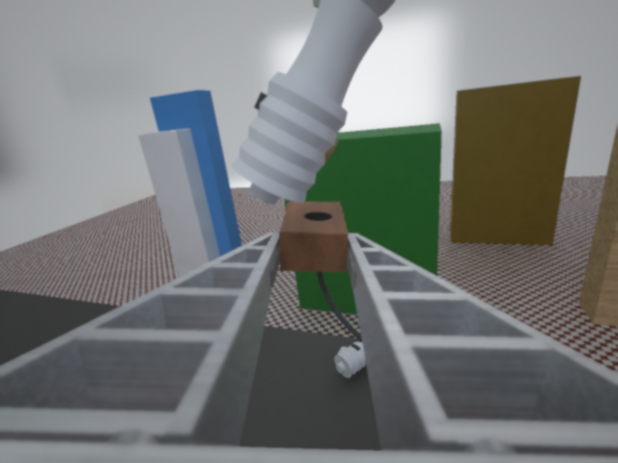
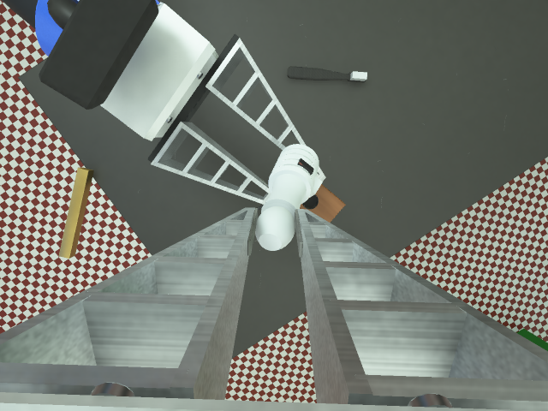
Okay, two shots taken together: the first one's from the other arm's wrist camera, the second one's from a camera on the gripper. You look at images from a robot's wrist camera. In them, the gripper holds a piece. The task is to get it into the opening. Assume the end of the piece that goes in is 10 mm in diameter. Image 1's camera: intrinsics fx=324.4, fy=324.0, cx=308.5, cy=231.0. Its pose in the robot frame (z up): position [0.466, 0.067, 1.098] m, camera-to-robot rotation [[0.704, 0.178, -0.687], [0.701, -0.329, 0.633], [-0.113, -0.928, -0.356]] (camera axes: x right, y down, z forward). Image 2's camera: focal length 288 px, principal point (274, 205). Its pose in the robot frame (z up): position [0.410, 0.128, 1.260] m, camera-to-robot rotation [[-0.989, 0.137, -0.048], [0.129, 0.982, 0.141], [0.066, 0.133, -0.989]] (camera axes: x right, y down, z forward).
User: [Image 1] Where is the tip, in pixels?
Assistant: (262, 197)
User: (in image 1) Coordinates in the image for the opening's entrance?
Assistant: (318, 216)
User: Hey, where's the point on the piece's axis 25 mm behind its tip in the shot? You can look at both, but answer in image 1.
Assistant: (297, 125)
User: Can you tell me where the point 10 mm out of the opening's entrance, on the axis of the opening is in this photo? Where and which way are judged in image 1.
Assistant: (318, 192)
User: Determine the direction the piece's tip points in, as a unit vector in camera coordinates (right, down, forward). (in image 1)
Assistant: [-0.47, 0.85, 0.26]
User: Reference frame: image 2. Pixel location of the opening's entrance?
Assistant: (310, 201)
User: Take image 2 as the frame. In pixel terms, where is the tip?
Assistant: (300, 158)
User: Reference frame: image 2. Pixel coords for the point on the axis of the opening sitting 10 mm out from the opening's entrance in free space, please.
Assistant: (311, 204)
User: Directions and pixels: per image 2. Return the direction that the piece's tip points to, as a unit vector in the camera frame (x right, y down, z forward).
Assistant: [0.24, -0.59, 0.77]
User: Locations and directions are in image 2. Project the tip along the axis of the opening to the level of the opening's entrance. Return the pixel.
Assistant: (298, 157)
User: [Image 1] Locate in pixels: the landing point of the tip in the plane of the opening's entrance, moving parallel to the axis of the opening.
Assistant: (264, 240)
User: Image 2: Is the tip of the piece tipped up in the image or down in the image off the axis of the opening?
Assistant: up
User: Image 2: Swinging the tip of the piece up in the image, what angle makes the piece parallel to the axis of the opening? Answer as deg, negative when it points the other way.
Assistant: -24
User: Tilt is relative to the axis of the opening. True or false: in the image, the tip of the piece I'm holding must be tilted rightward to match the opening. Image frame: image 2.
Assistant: False
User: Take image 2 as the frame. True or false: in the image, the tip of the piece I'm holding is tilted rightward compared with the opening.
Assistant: True
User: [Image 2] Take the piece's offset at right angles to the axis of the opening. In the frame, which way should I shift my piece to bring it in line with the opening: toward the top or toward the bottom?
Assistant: bottom
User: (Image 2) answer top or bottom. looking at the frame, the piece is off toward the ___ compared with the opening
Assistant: top
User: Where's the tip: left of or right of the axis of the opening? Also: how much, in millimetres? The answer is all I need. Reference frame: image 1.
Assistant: 20.4 mm left
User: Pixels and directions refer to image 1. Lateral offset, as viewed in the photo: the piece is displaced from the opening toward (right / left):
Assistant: Left
